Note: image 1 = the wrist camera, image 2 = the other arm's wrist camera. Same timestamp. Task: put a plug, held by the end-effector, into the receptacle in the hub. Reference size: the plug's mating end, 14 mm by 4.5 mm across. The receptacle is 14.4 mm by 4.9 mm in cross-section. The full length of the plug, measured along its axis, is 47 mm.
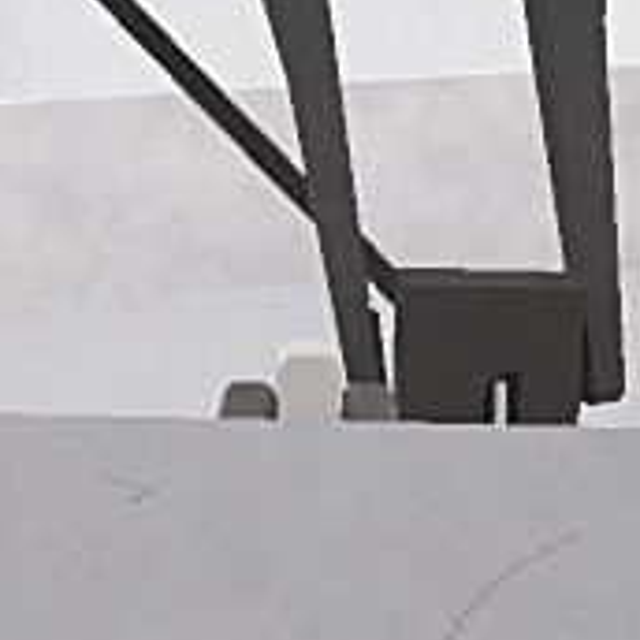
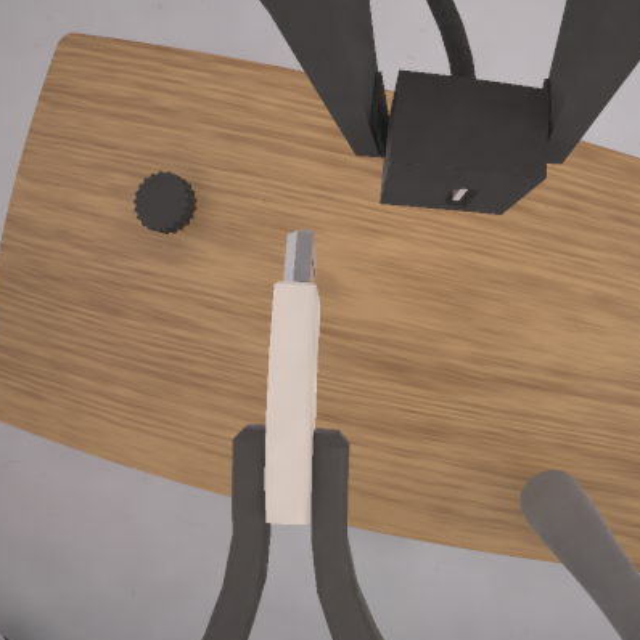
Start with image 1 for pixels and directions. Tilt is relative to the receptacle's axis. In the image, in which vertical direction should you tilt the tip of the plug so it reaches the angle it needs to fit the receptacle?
Up

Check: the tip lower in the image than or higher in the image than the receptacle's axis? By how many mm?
5.7 mm higher

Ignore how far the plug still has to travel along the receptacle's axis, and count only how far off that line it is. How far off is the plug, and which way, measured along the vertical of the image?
5.7 mm toward the top

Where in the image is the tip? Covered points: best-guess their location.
(303, 399)

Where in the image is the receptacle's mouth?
(501, 422)

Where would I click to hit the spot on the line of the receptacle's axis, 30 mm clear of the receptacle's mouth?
(530, 484)

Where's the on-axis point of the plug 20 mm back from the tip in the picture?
(305, 410)

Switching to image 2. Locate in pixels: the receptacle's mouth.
(460, 197)

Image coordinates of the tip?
(302, 243)

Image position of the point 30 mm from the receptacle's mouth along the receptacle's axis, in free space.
(450, 357)

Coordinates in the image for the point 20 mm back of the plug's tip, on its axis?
(294, 357)

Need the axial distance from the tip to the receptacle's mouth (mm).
11.7

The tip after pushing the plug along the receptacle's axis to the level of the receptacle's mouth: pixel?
(309, 177)

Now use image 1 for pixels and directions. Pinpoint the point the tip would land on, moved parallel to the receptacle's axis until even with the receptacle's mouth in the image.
(303, 379)
